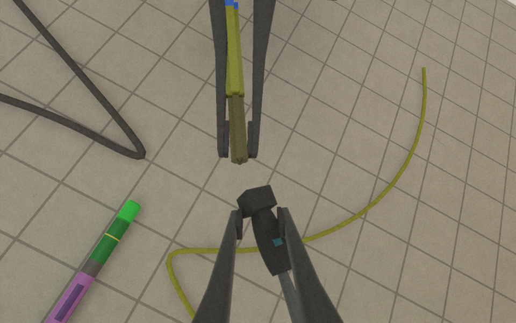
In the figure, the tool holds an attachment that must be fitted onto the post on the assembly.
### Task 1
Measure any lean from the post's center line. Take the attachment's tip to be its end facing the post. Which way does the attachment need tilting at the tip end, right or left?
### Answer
Right

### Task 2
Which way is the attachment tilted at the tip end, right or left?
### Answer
Left

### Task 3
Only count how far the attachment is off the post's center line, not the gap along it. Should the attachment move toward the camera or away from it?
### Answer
toward

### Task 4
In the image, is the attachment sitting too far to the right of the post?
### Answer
Yes

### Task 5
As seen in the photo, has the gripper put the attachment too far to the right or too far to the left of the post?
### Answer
It has put it too far to the right.
